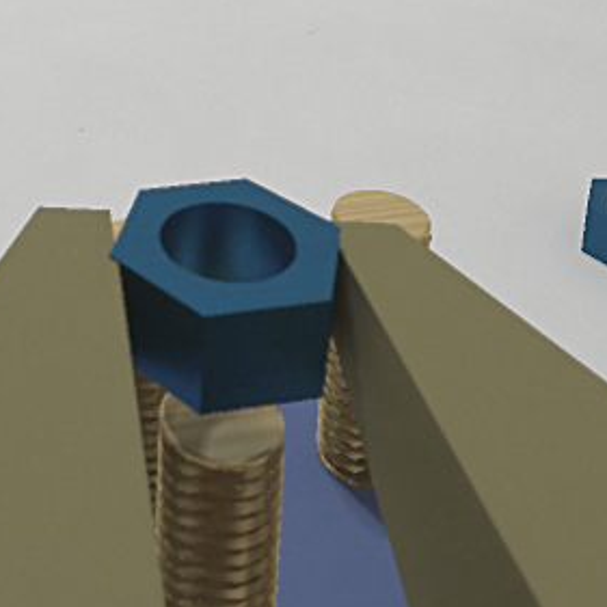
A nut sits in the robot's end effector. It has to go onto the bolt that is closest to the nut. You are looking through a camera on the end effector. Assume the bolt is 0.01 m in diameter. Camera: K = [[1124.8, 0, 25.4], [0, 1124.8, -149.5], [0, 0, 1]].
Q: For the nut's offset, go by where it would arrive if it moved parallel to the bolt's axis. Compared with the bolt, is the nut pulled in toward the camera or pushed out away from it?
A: Pushed out
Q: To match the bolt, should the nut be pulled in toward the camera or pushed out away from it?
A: Pulled in
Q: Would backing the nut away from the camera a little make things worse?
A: Yes
